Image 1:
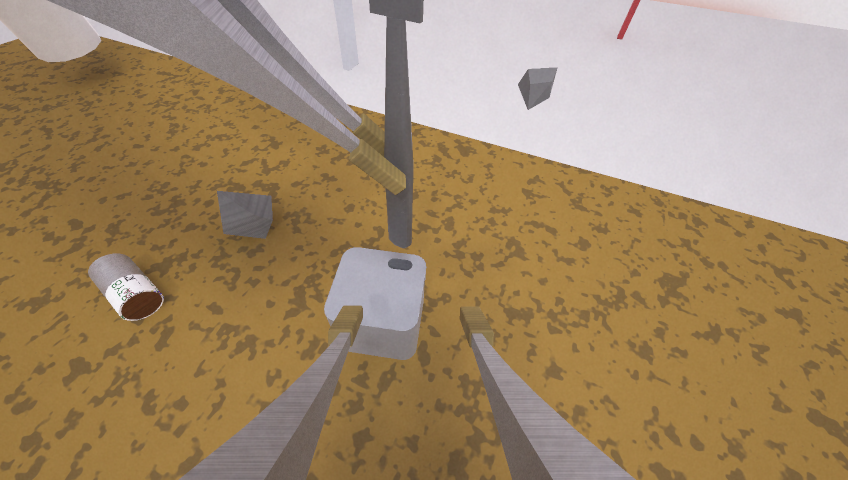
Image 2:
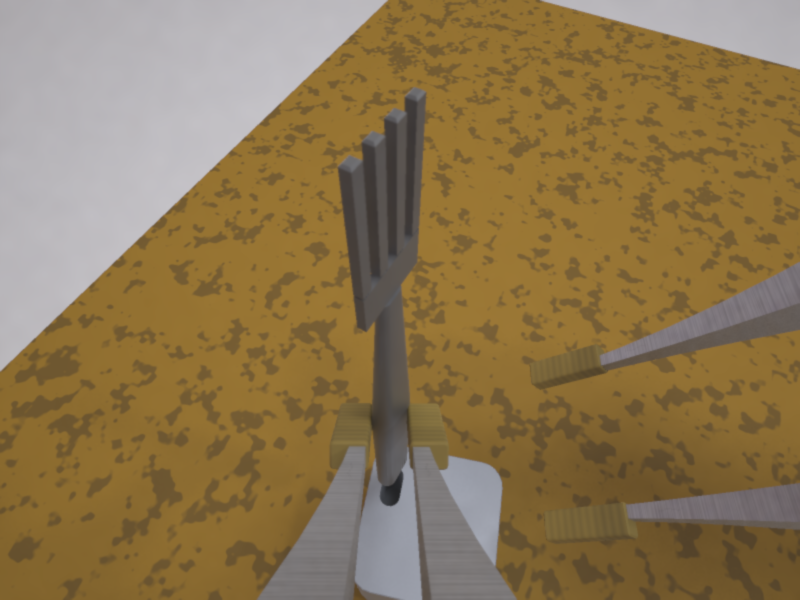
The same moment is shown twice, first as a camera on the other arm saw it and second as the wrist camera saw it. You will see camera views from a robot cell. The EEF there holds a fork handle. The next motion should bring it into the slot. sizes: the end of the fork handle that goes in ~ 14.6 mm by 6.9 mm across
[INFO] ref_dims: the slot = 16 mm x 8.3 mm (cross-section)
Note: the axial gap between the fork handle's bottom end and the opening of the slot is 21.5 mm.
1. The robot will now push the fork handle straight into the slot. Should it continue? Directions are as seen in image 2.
No. Roll the fork handle 19° counterclockwise, as seen from its tail end. Then push it straight in.

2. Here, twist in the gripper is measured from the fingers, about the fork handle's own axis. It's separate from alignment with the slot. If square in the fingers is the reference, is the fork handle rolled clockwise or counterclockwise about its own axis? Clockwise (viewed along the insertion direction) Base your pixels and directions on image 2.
Clockwise
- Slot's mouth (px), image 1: (400, 264)
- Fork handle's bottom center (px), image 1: (400, 244)
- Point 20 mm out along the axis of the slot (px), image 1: (399, 245)
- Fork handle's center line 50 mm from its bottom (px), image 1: (399, 179)
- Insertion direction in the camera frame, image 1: [-0.03, 0.62, 0.78]
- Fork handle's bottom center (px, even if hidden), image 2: (392, 470)
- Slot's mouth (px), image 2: (391, 485)
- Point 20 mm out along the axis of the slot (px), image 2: (392, 472)
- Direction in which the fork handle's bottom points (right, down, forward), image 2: [-0.01, 0.55, 0.83]
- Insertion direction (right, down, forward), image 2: [-0.02, 0.55, 0.83]
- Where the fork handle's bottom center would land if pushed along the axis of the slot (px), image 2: (392, 484)
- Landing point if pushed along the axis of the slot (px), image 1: (400, 264)

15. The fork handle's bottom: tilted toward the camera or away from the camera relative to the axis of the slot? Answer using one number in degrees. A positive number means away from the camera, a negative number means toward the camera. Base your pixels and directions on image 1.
-1

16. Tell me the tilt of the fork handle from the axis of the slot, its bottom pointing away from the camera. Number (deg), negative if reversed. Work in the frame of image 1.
-1
